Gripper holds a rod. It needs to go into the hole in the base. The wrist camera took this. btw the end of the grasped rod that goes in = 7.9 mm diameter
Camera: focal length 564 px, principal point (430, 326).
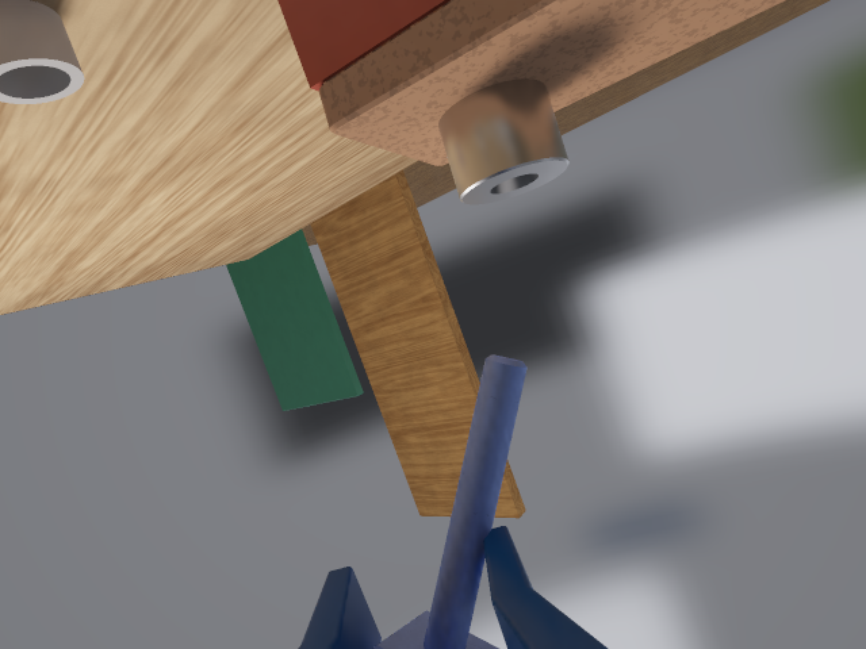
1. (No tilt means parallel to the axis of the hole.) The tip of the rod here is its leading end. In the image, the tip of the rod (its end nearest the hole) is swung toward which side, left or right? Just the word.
right
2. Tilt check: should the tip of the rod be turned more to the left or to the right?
left
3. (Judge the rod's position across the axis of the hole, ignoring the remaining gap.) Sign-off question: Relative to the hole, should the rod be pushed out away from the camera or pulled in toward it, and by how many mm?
Out away from the camera, 5.3 mm
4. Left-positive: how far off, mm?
10.7 mm
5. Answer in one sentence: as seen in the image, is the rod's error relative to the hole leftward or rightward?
Its error is leftward.
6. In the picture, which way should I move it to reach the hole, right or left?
right
